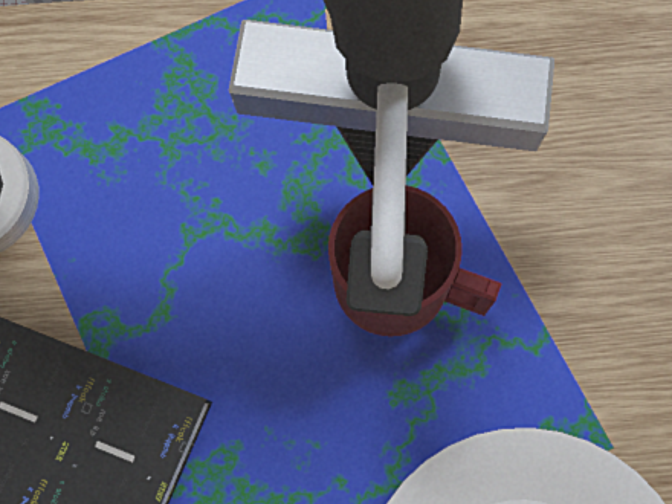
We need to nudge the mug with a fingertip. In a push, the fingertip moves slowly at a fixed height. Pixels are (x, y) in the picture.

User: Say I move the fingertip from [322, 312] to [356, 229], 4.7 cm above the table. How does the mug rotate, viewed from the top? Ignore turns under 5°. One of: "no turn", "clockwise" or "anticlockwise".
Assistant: clockwise
